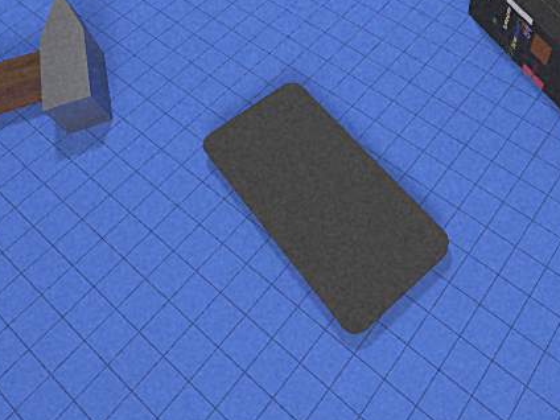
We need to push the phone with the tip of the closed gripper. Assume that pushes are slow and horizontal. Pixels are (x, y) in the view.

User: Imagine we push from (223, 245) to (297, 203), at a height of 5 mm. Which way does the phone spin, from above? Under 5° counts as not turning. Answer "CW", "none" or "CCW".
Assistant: none

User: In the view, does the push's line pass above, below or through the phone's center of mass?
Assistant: Through it
